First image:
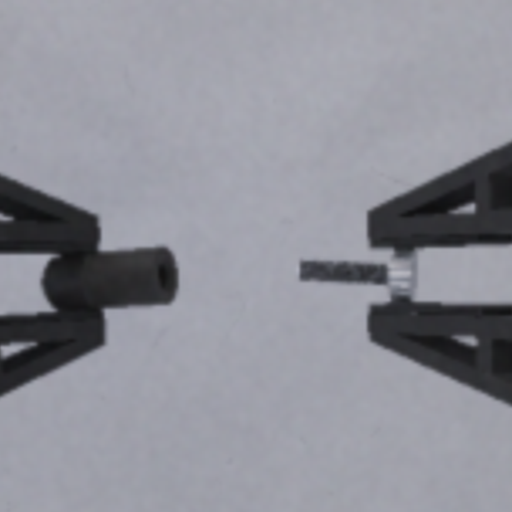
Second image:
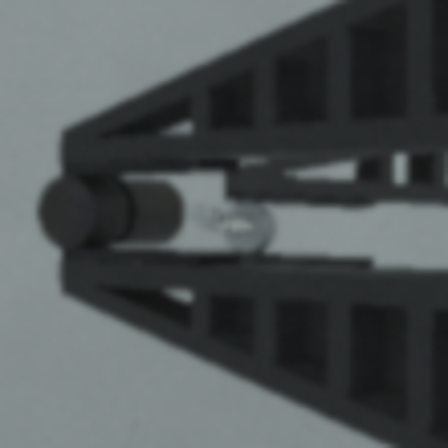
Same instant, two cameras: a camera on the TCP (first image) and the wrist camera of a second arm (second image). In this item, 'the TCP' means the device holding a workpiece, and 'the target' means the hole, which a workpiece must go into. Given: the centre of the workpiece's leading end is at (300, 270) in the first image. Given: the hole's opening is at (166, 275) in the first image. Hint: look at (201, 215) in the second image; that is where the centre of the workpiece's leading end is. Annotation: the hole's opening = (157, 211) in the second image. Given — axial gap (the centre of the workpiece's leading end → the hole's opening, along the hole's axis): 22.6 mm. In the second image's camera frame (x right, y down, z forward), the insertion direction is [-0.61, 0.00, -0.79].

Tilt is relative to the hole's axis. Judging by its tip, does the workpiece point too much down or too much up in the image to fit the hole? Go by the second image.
up

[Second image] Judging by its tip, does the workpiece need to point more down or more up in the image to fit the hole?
down

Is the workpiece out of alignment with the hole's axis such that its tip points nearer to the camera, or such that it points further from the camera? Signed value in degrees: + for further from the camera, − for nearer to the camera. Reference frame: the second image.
-4

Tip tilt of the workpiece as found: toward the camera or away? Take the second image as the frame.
As found, the tip is tilted 4° toward the camera.

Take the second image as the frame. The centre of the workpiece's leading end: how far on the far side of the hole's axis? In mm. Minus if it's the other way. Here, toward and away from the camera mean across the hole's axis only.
7.1

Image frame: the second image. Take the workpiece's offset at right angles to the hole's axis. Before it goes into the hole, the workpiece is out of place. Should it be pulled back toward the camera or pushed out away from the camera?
Pulled back
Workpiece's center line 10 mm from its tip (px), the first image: (356, 273)
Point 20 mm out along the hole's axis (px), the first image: (272, 267)
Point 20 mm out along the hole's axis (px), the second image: (227, 211)
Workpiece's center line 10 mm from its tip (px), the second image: (228, 222)
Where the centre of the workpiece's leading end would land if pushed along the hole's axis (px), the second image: (120, 215)
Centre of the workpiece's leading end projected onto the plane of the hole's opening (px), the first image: (183, 278)
